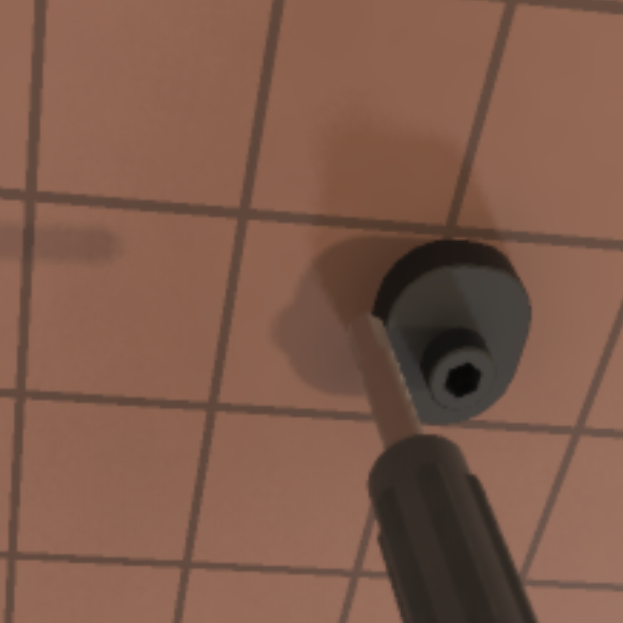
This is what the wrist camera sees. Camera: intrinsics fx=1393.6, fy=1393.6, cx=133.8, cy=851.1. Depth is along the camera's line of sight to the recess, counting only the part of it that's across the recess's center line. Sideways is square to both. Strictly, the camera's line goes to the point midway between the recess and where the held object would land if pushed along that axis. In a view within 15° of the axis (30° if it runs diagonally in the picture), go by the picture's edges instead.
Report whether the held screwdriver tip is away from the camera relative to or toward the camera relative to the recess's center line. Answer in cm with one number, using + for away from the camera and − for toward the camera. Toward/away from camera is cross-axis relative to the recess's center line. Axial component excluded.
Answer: -1.93

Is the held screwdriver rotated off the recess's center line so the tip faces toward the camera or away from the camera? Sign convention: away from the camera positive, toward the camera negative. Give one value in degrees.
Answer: 0

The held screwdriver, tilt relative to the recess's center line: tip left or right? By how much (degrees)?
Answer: 0 degrees
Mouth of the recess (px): (462, 380)
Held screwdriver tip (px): (364, 328)
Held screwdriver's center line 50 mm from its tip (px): (439, 541)
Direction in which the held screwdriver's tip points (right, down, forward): [-0.06, -0.74, 0.67]
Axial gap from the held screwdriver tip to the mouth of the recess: 0.77 cm
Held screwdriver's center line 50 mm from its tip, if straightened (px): (439, 541)
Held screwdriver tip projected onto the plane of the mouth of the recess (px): (355, 302)
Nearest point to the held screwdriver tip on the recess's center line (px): (474, 407)
